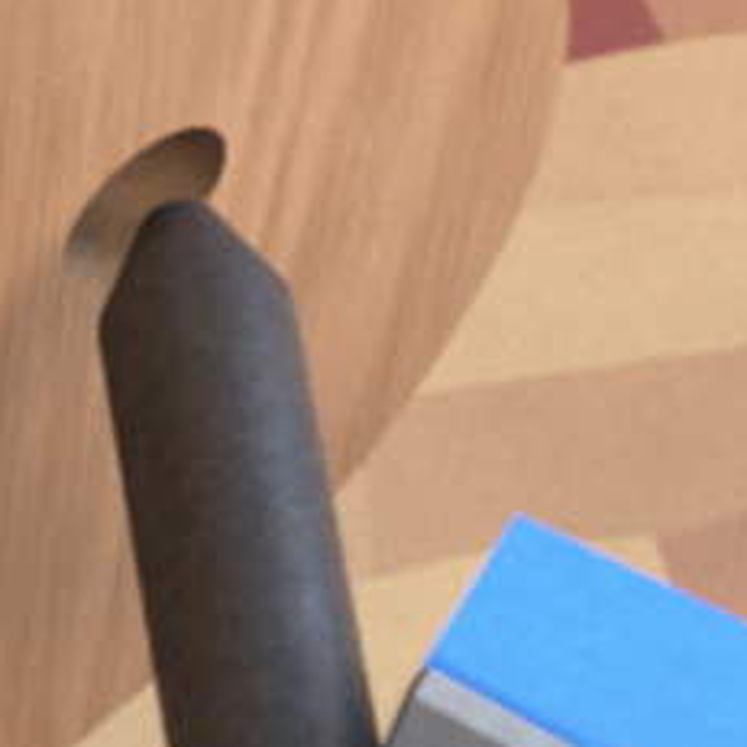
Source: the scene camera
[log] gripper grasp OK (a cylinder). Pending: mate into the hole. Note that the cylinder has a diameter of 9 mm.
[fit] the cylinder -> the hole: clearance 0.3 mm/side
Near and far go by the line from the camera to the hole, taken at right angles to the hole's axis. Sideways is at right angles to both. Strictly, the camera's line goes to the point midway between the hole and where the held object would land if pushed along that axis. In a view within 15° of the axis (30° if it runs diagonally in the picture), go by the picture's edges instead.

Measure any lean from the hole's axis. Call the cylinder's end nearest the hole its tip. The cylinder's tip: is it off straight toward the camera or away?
Away, by 17°.
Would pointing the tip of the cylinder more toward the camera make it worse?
No
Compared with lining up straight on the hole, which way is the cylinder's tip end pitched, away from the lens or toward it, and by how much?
Away from the lens, 17°
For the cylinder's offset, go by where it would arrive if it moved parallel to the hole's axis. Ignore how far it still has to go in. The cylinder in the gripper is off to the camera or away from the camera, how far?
To the camera, 1.5 mm.
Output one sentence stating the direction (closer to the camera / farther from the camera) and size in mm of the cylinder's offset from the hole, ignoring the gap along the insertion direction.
The cylinder is 1.5 mm closer to the camera.
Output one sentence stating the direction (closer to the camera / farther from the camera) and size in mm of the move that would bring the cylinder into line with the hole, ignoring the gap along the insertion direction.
Move it 1.5 mm farther from the camera.
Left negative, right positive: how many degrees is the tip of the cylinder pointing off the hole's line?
25°
